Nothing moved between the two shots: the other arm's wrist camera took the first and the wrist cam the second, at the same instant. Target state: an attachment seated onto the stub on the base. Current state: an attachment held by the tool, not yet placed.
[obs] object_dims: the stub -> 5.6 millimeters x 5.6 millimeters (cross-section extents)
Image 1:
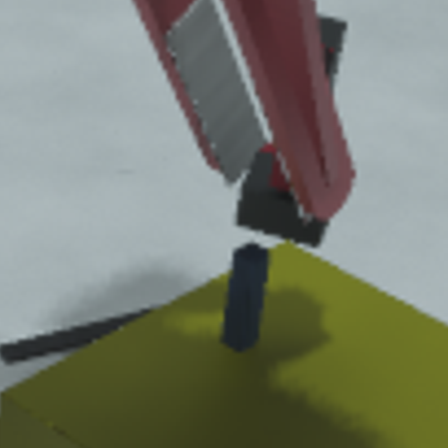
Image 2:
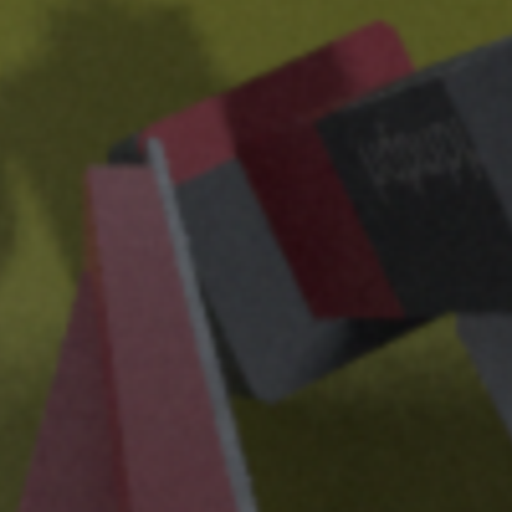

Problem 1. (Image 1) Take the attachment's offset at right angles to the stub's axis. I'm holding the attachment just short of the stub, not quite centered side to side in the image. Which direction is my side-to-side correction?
Leftward.

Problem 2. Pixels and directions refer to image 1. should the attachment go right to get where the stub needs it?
no

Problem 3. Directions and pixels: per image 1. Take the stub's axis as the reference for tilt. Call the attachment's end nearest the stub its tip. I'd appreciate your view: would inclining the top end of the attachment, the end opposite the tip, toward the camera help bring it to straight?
No

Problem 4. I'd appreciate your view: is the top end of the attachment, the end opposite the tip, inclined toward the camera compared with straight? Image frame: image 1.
Yes

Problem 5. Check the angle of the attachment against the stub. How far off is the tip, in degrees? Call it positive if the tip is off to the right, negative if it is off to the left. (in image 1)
-2°

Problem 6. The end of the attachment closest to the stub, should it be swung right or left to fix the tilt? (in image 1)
It should be swung right.

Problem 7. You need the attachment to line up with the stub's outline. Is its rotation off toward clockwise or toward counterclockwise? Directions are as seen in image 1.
It's off toward counterclockwise.

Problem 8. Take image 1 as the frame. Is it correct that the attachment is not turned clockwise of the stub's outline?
Yes

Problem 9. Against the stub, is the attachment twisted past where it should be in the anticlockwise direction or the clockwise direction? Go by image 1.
anticlockwise

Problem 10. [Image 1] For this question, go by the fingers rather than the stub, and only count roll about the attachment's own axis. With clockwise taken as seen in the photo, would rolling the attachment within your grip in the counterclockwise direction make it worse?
Yes

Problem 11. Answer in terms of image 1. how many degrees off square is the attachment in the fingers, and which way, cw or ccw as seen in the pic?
25° ccw

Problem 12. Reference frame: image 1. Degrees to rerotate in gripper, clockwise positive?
+25°
